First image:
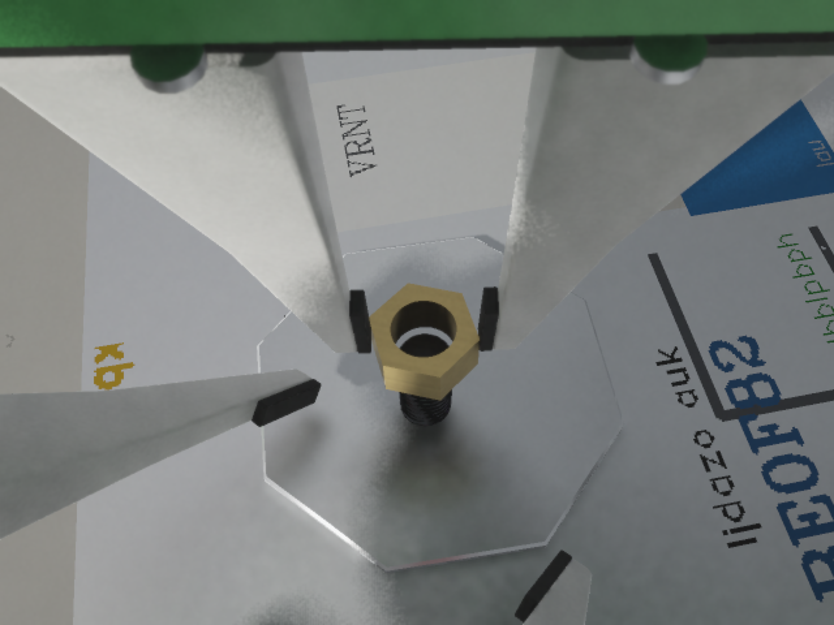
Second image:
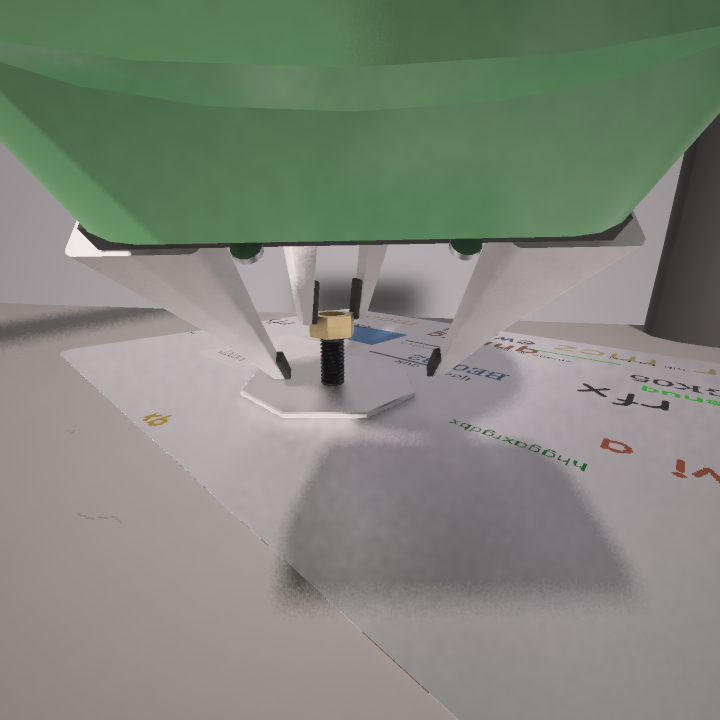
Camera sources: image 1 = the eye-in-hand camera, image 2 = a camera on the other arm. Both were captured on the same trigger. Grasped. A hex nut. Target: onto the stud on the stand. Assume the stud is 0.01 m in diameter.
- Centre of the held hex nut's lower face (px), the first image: (424, 354)
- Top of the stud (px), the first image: (424, 356)
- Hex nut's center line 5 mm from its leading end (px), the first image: (423, 339)
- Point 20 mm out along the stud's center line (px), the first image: (423, 293)
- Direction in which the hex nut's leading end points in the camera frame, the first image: [0.02, 0.53, 0.85]
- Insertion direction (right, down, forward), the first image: [0.01, 0.53, 0.85]
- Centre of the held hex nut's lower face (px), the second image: (332, 334)
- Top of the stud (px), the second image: (332, 338)
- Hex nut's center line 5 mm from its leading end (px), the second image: (332, 322)
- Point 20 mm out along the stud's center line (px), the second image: (331, 286)
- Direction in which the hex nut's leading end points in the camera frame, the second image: [0.00, 0.96, 0.29]
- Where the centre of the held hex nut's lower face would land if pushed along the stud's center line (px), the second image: (332, 338)
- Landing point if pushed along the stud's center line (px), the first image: (424, 357)
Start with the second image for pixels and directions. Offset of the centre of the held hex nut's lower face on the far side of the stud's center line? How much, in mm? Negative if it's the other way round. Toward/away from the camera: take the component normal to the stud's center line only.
-0.1
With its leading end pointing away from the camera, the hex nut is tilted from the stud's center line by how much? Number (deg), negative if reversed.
0
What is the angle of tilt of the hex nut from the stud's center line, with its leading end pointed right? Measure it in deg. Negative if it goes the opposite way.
+1
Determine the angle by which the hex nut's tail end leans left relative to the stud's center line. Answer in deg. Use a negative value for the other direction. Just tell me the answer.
+1
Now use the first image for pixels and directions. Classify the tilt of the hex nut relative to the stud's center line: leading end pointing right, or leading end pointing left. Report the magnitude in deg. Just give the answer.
Right, 1 degree
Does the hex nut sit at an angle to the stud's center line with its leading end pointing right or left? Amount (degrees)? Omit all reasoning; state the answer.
Right, 1 degree
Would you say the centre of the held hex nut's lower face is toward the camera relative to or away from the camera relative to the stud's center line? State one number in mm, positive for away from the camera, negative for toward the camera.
-0.2
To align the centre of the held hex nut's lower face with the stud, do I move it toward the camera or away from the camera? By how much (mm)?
Away, 0.2 mm
